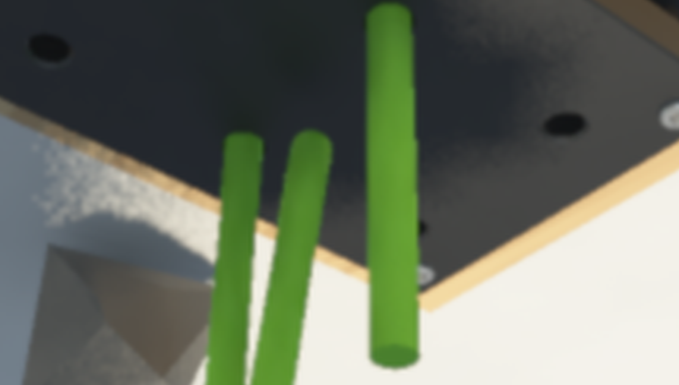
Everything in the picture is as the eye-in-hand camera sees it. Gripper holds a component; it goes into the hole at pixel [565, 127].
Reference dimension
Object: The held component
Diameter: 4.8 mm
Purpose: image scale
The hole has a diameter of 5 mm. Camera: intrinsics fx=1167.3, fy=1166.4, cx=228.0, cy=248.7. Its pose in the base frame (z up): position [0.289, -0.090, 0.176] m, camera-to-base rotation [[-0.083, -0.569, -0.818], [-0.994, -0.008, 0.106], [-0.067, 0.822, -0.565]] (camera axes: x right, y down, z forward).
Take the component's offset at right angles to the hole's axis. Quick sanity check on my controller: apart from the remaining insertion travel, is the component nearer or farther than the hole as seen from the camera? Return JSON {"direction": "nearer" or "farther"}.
{"direction": "nearer"}

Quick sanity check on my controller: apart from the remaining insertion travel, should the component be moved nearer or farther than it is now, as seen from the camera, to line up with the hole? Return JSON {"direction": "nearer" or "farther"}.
{"direction": "farther"}

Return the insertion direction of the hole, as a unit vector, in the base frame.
[0.00, 0.00, -1.00]

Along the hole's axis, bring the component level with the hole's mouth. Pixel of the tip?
(314, 108)

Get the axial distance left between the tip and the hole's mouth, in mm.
4 mm

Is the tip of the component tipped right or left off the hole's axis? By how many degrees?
right, 5°

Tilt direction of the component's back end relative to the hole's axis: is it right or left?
left

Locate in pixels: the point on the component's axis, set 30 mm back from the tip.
(278, 346)

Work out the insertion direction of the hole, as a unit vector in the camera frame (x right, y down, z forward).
[0.07, -0.82, 0.56]

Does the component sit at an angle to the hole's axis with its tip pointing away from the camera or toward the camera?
away

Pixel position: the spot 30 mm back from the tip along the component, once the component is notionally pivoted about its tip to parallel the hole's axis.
(306, 352)

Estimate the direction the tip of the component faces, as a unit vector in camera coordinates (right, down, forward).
[0.17, -0.80, 0.58]

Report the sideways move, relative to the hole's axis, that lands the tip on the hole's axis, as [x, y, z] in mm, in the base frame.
[-3.8, -30.6, 0.0]

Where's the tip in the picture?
(313, 136)

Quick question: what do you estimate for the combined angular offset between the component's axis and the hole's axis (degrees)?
6°
